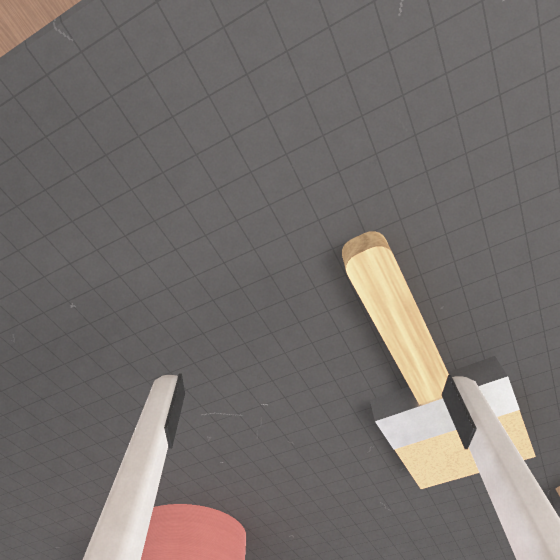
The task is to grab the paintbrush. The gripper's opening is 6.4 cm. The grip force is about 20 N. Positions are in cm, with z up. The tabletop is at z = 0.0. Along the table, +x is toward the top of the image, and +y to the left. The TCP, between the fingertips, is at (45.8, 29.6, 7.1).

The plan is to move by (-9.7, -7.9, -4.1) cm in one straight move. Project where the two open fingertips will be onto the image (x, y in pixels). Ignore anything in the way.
(399, 462) and (537, 462)

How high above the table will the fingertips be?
3.0 cm

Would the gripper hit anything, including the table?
No.

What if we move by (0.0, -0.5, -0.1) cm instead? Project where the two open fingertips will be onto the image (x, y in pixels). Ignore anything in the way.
(206, 381) and (465, 383)

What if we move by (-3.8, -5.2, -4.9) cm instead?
(350, 356) and (510, 357)

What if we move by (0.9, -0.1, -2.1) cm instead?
(197, 302) and (429, 304)

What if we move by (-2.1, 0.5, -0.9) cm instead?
(181, 411) and (399, 412)
